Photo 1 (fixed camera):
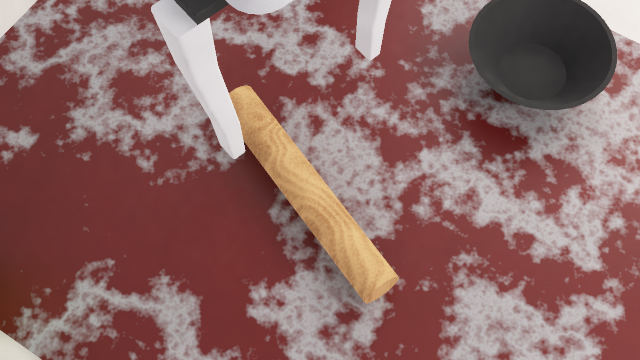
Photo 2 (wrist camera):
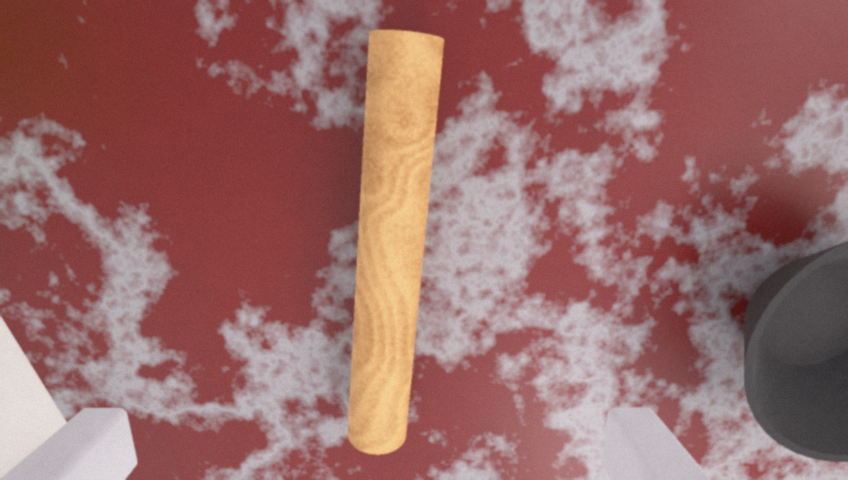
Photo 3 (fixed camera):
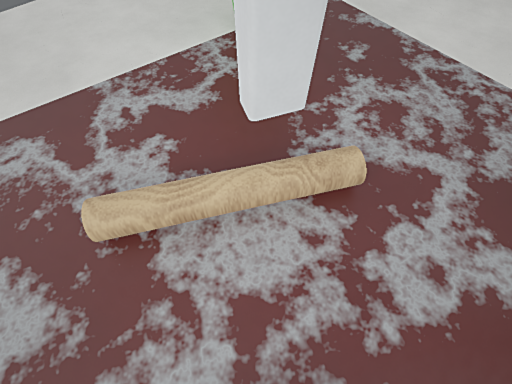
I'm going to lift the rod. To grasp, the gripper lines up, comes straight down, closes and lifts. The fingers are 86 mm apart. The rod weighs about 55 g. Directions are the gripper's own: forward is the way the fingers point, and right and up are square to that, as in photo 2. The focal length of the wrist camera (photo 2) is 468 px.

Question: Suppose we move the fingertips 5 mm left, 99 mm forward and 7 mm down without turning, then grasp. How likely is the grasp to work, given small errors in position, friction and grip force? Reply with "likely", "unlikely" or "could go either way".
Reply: unlikely

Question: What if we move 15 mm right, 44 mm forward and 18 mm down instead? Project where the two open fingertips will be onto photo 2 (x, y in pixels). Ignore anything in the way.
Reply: [288, 381] and [590, 381]

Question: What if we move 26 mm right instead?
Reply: [273, 437] and [744, 436]

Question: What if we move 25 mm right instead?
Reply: [272, 437] and [744, 437]

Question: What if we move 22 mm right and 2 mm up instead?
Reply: [252, 428] and [728, 427]
